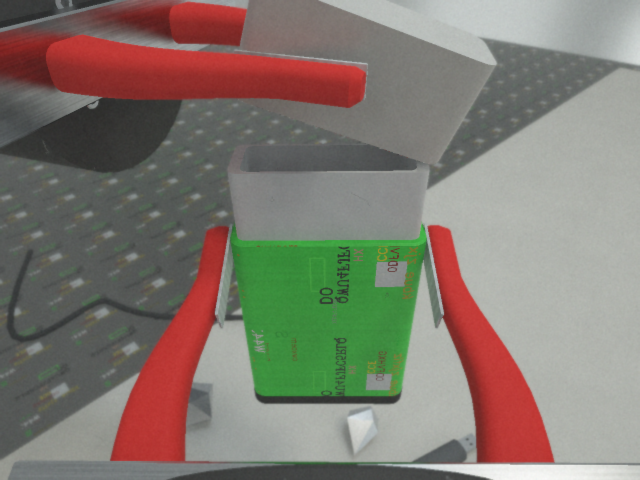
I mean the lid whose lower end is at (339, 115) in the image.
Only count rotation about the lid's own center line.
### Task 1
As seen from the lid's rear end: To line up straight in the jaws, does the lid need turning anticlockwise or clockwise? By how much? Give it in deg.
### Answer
clockwise, 13°
